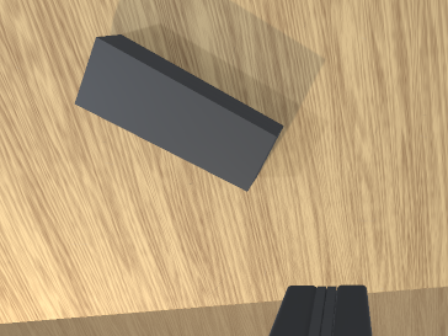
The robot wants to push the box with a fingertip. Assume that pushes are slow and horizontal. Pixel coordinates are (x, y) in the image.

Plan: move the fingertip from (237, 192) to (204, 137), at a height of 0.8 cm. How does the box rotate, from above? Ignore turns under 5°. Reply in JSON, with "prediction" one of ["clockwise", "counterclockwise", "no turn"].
{"prediction": "counterclockwise"}
